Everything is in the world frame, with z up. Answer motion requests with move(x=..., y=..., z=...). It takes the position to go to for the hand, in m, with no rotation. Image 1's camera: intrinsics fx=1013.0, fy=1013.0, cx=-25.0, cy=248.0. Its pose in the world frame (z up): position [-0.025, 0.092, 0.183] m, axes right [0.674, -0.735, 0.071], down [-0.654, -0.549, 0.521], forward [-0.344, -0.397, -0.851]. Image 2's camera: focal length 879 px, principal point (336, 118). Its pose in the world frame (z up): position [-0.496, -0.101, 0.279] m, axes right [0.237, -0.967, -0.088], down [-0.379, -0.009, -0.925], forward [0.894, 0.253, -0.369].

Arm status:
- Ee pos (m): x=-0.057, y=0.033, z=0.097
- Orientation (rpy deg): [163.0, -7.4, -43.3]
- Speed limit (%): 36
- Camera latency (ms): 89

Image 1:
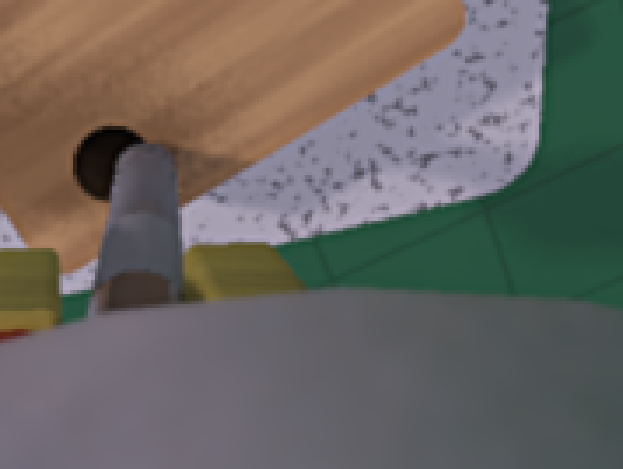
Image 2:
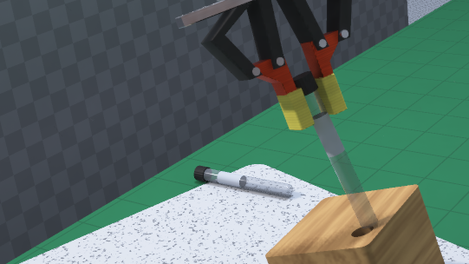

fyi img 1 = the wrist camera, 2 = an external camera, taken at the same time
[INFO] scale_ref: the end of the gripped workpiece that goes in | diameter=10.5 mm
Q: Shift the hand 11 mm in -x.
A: move(x=-0.068, y=0.033, z=0.097)
